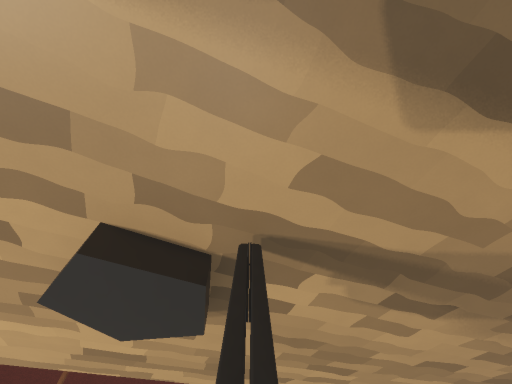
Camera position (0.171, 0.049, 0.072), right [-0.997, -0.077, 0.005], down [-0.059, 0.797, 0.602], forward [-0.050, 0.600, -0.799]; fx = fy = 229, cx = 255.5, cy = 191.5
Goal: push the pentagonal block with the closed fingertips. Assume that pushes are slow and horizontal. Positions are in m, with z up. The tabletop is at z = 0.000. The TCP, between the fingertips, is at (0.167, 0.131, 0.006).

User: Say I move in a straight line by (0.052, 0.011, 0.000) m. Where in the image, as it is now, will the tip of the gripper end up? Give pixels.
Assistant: (136, 260)

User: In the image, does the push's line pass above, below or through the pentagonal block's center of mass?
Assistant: Above it

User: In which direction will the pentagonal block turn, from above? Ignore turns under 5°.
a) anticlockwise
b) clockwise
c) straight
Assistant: a
